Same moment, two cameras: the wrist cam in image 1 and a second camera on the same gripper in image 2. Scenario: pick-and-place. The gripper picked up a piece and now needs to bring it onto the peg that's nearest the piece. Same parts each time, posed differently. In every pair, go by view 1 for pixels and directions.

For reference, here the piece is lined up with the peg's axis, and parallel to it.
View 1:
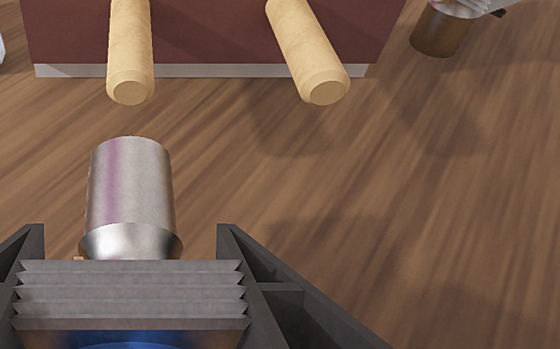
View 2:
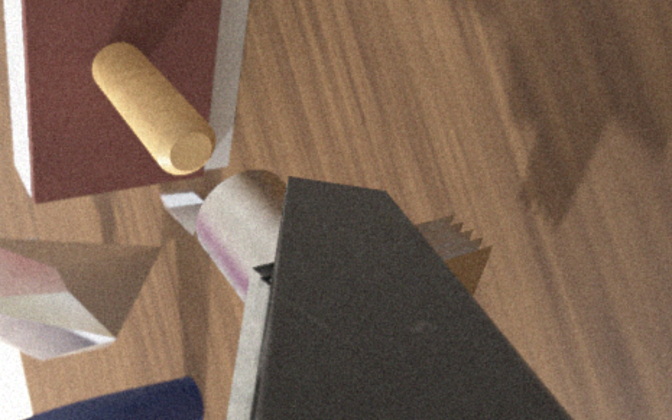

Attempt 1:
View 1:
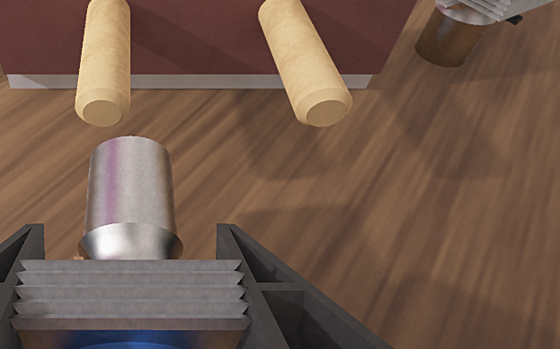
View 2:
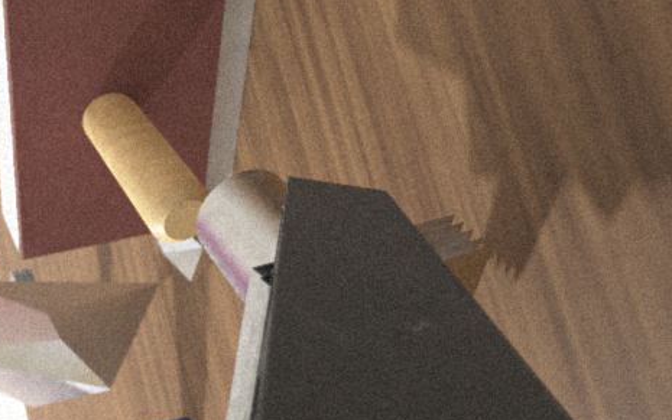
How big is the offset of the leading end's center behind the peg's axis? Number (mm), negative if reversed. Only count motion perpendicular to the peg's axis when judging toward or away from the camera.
6.1
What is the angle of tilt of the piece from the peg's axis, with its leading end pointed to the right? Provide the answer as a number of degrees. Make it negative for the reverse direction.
0
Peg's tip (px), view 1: [102, 113]
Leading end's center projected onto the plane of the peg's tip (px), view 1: [130, 131]
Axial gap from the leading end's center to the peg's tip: 9.3 mm

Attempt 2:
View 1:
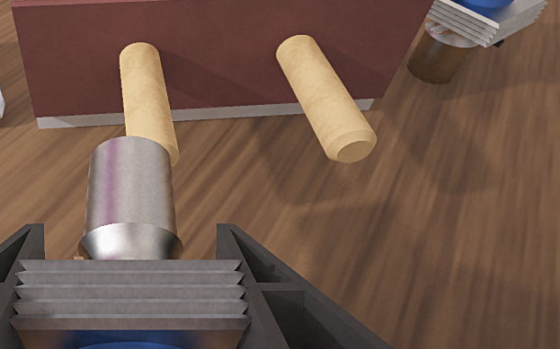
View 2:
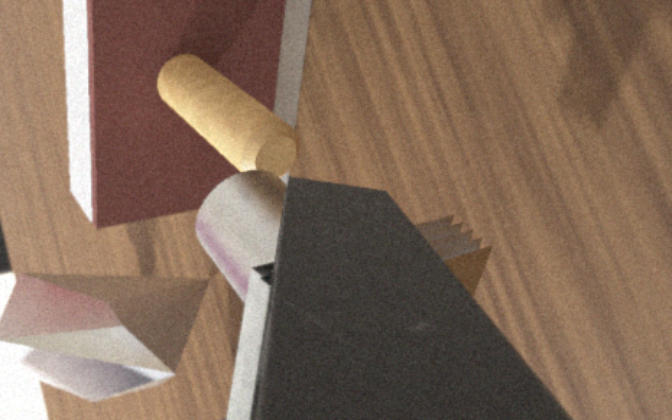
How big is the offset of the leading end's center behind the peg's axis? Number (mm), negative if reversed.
-10.7
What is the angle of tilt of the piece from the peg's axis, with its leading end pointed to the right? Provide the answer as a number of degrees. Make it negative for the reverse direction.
4
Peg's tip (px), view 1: [155, 164]
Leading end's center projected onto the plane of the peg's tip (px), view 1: [128, 141]
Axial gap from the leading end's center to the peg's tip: 6.2 mm
